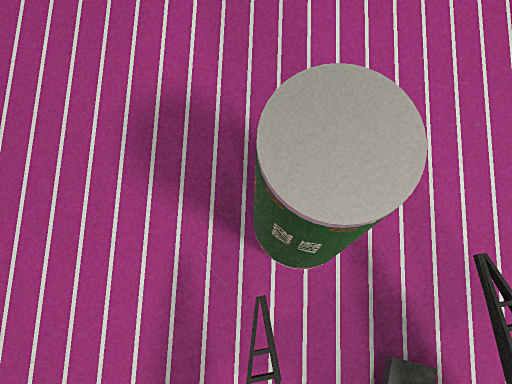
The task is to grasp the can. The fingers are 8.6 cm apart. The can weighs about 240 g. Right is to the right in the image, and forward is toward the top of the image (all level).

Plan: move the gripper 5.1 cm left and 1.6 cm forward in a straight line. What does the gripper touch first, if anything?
The can
